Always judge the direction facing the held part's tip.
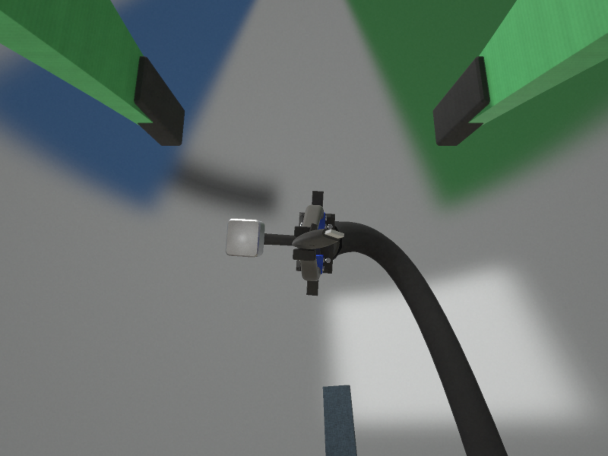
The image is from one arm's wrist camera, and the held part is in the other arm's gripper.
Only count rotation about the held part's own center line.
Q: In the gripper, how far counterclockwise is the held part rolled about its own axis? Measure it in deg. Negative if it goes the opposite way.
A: -14.0

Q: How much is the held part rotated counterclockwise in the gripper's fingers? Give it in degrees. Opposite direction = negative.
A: -14.0
